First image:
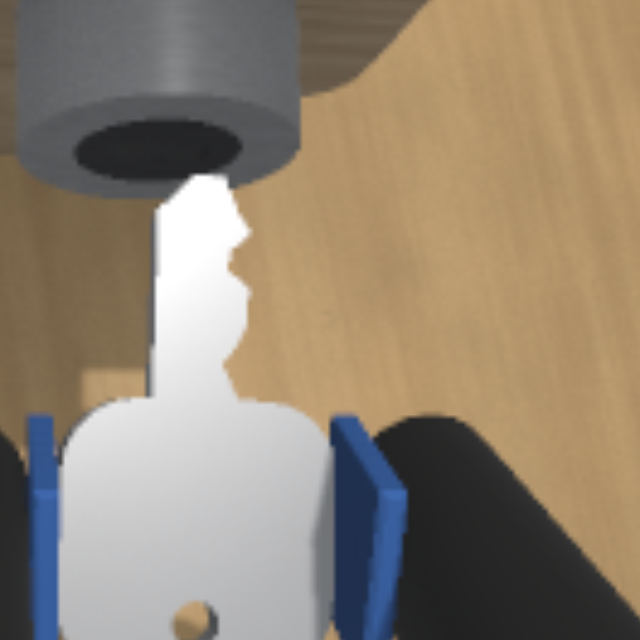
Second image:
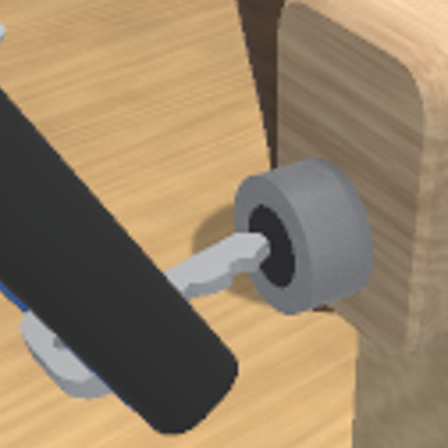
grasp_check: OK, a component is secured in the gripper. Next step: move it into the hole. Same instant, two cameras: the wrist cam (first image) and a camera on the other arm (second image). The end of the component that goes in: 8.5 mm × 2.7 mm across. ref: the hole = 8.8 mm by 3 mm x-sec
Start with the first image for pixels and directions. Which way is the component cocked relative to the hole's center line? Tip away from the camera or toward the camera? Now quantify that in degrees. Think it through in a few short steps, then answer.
If it were straight, the component would be seen about 70° from end-on
It's seen about 81° from end-on
Its back end leans 81 - 70 = 11° away from the camera, so its tip points toward the camera
So: 11° toward

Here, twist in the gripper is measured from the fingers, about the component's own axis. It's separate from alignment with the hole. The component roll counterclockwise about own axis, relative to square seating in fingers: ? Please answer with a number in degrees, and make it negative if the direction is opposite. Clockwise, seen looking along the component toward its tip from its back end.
-6

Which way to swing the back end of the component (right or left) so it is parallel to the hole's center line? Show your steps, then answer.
Tip at (205, 178)
30 mm back along its center line: (193, 532)
If it were straight, that would be at (214, 532)
The difference has a component of 20.5 px left
At about 12.17 px/mm, that's 20.5 / 12.17 = 1.7 mm
Its back end leans asin(1.7 / 30) = 3° that way, so its tip points right
So: Right

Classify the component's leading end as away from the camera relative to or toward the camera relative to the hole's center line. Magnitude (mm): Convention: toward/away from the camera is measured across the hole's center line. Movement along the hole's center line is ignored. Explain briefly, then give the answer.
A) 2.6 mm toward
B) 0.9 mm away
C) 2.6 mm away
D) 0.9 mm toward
The first image: tip at (205, 178), hole at (157, 151)
The second image: tip at (264, 243), hole at (271, 246)
Let g be the gap along the axis, d the offset away from the first image's camera, and s the offset to the right in the first image
s ≈ 4.1 mm
In the first image it looks 2.3 mm out along the axis: 0.93 g + 0.36 d - 0.01 s = 2.3
In the second image it looks -0.9 mm across the axis (down is positive): 0.93 d + 0.36 s = -0.9
Solving: g = 3.5 mm, d = -2.6 mm
So: A
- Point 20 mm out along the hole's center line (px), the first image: (161, 376)
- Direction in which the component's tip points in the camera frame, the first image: [0.03, -1.00, -0.04]
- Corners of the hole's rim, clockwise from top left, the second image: (257, 227), (285, 250), (285, 266), (257, 243)
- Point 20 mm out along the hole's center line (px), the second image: (170, 280)
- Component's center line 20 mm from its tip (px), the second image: (163, 298)
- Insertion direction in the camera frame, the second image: [0.79, -0.37, 0.48]
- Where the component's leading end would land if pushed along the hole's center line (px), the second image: (282, 237)
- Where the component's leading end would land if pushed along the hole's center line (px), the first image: (204, 138)

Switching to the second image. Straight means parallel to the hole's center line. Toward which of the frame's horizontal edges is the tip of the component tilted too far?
Toward the top edge

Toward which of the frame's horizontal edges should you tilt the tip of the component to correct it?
Toward the bottom edge
